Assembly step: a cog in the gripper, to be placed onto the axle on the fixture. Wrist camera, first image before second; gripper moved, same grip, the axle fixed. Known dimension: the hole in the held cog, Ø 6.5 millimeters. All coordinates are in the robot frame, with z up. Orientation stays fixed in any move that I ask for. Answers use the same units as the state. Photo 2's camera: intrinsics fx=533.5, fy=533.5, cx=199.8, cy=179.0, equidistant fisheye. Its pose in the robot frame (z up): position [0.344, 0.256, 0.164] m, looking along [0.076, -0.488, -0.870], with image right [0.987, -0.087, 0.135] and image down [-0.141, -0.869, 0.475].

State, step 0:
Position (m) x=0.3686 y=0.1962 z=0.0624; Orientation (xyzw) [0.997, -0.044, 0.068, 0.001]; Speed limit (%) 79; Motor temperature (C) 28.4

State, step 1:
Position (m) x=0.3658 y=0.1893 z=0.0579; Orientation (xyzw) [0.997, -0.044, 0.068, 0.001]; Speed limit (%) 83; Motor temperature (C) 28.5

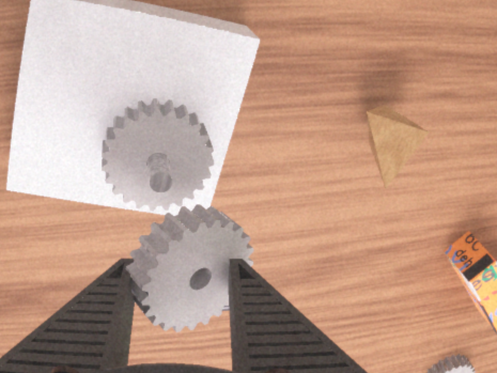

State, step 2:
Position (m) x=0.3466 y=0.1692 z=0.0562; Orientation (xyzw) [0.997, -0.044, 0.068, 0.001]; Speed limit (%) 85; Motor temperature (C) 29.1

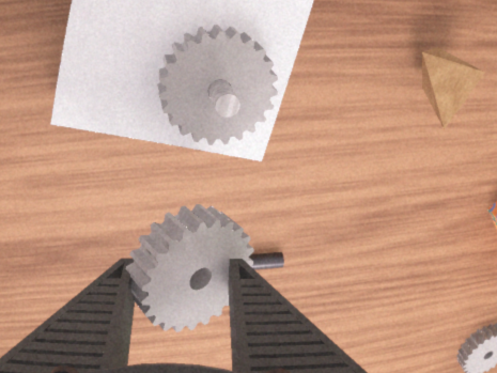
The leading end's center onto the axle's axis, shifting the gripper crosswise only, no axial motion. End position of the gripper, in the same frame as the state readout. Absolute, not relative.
x=0.3633 y=0.2050 z=0.0562
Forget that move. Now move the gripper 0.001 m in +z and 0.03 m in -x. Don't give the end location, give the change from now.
x=-0.0300 y=0.0000 z=0.0010
